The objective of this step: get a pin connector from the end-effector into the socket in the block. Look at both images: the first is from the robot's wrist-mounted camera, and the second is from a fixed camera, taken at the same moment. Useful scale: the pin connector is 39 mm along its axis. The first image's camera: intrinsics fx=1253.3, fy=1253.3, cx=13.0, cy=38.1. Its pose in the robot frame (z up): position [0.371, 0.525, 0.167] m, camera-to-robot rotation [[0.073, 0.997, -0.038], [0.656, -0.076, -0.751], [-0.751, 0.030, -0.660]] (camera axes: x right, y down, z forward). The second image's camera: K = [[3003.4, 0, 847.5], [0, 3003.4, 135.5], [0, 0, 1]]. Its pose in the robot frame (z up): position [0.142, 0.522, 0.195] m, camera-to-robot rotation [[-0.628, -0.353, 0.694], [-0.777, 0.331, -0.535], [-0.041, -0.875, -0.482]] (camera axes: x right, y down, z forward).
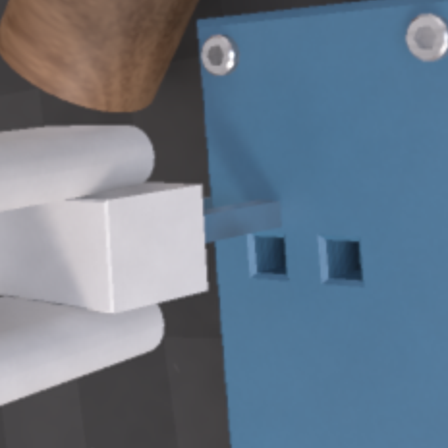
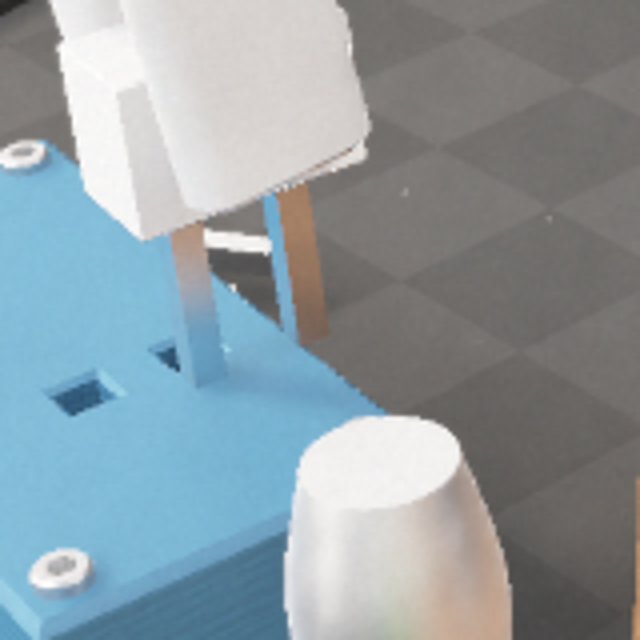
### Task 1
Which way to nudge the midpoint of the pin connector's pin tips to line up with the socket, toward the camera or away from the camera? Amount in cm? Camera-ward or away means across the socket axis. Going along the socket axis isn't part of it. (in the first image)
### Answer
Toward, 0.92 cm
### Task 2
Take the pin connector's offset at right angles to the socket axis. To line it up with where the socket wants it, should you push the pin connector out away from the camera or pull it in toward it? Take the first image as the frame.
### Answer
Pull in
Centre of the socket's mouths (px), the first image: (302, 258)
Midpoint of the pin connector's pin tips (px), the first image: (236, 210)
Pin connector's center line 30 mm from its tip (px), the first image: (85, 239)
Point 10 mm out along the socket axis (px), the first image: (256, 269)
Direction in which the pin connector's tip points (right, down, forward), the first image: [0.75, -0.03, 0.66]
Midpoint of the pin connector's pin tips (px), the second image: (256, 354)
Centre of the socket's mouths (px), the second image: (136, 370)
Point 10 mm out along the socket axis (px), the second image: (121, 288)
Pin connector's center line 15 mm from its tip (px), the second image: (236, 232)
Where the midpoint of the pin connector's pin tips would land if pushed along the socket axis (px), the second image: (256, 356)
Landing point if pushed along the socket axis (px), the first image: (236, 210)
